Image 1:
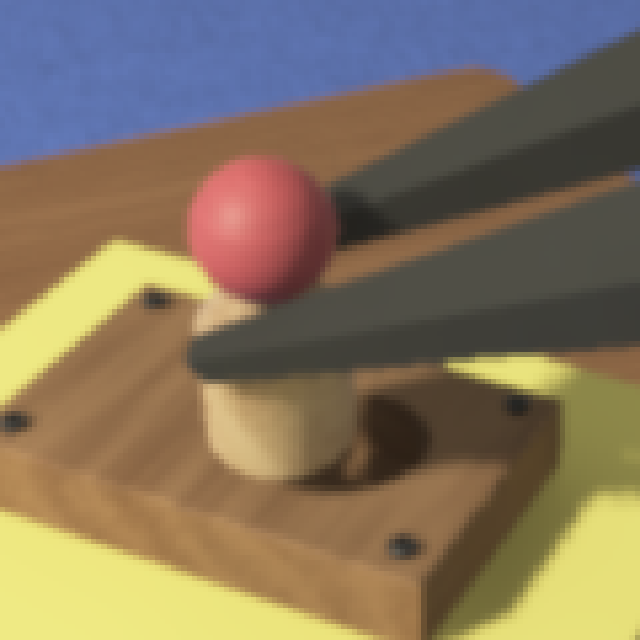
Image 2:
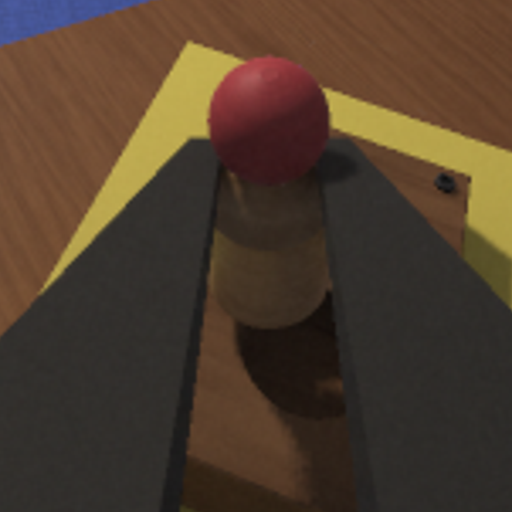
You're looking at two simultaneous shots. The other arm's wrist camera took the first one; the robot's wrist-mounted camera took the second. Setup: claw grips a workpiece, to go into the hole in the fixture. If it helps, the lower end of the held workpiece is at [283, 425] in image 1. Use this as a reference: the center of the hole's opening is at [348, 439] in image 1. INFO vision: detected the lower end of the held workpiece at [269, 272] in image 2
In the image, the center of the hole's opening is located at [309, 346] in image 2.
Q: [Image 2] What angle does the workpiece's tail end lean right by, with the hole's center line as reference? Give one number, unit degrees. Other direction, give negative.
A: -9

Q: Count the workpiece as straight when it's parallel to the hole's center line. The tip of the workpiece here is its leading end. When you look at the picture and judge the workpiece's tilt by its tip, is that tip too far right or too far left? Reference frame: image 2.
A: The tip is too far right.

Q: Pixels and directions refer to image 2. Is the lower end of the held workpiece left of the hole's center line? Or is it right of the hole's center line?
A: left

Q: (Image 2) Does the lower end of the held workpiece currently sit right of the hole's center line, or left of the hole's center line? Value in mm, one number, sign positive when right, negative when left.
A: -10.2

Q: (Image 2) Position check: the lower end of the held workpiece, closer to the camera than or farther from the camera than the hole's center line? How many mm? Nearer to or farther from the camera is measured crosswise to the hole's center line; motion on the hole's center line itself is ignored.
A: 4.8 mm farther

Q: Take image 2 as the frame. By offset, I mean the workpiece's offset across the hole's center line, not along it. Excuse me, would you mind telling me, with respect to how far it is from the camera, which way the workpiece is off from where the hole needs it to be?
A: Too far from the camera

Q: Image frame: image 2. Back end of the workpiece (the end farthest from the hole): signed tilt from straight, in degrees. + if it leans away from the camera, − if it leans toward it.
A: -4°

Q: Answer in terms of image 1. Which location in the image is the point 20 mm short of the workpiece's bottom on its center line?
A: [273, 325]

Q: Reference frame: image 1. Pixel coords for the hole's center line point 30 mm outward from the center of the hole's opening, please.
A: [342, 269]

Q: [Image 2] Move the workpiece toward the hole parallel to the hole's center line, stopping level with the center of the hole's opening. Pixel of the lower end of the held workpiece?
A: [261, 301]

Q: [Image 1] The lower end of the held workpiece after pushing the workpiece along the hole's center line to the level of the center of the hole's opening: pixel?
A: [286, 468]

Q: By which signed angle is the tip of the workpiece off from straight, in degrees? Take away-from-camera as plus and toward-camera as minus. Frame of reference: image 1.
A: +10°

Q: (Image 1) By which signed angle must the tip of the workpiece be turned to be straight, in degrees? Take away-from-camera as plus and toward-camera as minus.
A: -10°
